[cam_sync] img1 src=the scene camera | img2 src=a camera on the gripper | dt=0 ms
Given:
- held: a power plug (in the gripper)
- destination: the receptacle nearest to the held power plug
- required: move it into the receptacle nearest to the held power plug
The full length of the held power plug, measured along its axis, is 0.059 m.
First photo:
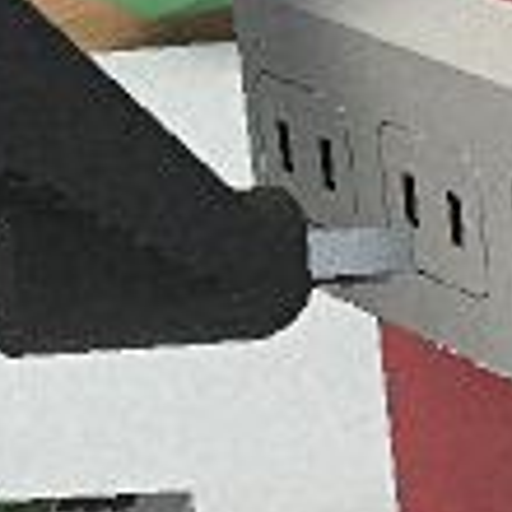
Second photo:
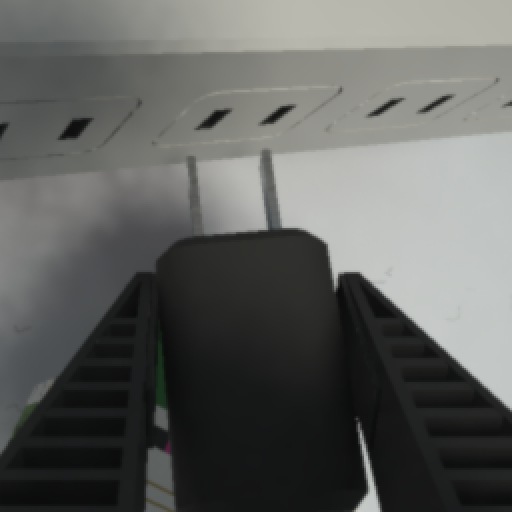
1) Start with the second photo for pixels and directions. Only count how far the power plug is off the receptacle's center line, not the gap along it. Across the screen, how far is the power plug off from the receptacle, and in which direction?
4.9 mm to the left
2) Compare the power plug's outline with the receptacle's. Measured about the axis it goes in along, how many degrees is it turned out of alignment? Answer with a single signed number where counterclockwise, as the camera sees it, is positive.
+25 degrees
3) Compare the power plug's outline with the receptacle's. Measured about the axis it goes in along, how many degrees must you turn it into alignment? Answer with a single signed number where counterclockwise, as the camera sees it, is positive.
-25 degrees
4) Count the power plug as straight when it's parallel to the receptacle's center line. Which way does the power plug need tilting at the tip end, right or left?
Left
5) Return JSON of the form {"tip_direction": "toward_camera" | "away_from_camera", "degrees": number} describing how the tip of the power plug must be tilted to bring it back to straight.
{"tip_direction": "toward_camera", "degrees": 14}
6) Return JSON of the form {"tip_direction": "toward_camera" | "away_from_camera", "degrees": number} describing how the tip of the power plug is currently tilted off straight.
{"tip_direction": "away_from_camera", "degrees": 14}
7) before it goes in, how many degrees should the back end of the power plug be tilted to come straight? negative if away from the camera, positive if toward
-14°
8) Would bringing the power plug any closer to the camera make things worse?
No
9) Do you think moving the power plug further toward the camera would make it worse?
No
